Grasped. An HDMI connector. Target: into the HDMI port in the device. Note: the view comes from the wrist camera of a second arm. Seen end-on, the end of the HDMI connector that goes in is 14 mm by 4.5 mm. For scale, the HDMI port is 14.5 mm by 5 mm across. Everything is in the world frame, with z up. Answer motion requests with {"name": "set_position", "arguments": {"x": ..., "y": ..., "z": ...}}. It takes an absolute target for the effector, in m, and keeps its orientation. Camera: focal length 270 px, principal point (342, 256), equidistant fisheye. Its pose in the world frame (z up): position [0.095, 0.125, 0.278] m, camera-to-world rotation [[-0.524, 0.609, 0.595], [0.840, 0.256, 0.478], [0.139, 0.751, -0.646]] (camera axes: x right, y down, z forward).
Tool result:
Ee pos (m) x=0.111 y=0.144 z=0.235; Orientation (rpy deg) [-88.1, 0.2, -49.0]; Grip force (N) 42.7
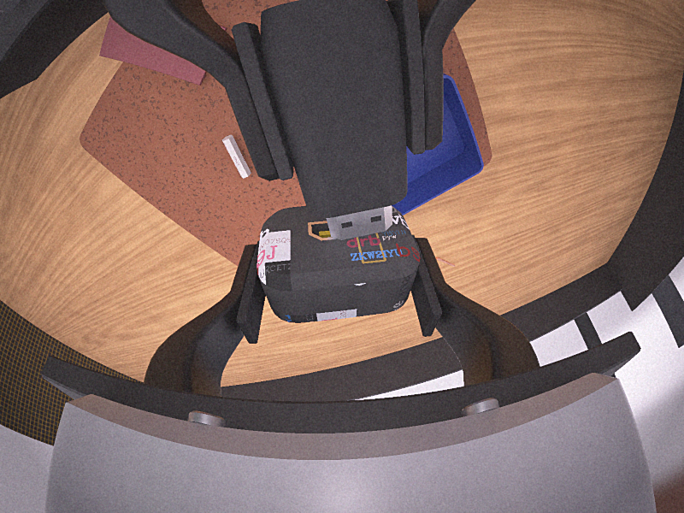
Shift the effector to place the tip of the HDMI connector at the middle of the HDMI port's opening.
{"name": "set_position", "arguments": {"x": 0.114, "y": 0.141, "z": 0.233}}
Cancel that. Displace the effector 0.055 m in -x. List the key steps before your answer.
Now at x=0.111 y=0.144 z=0.235
Move by x=-0.055 y=0.000 z=0.000
x: 0.111 - 0.055 = 0.056
y: 0.144 + 0.000 = 0.144
z: 0.235 + 0.000 = 0.235
=> {"name": "set_position", "arguments": {"x": 0.056, "y": 0.144, "z": 0.235}}
